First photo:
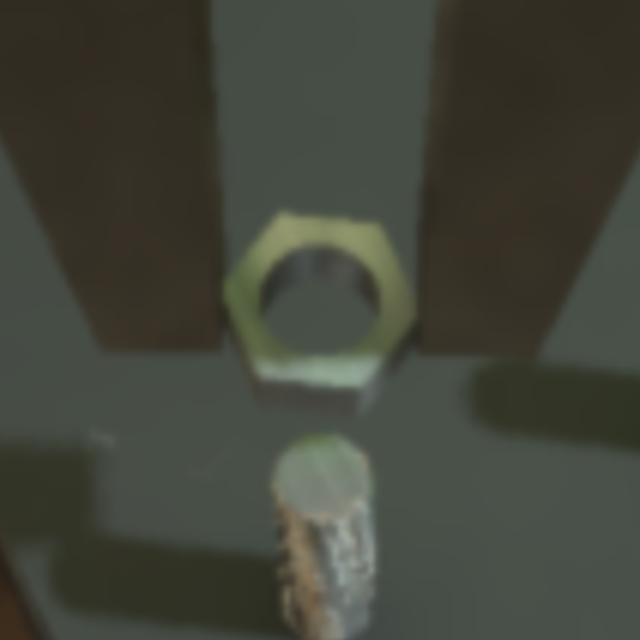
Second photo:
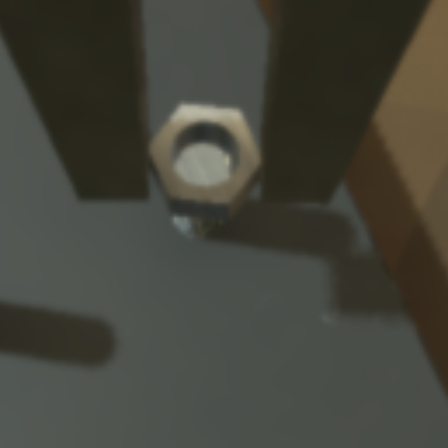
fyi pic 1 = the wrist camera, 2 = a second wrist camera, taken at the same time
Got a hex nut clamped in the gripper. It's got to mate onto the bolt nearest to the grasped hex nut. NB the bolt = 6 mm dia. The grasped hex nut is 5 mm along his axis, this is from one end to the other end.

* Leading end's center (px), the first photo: [319, 334]
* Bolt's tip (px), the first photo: [321, 476]
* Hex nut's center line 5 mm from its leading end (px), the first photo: [320, 301]
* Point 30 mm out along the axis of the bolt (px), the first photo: [304, 217]
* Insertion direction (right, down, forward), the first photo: [-0.01, 0.40, 0.91]
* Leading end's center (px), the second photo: [205, 173]
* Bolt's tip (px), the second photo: [203, 169]
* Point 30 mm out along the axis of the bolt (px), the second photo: [215, 77]
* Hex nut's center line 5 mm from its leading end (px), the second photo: [205, 153]
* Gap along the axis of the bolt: 1.12 cm
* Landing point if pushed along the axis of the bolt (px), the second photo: [201, 201]
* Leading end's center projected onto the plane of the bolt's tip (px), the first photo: [325, 422]
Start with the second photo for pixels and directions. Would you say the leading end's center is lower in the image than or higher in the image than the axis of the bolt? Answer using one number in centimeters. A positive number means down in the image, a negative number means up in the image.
0.35
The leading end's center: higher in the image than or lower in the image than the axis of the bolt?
Lower
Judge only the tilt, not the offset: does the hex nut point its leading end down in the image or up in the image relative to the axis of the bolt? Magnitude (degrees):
Down, 7°
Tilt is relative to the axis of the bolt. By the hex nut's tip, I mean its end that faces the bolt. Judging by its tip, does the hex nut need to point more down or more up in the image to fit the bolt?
up
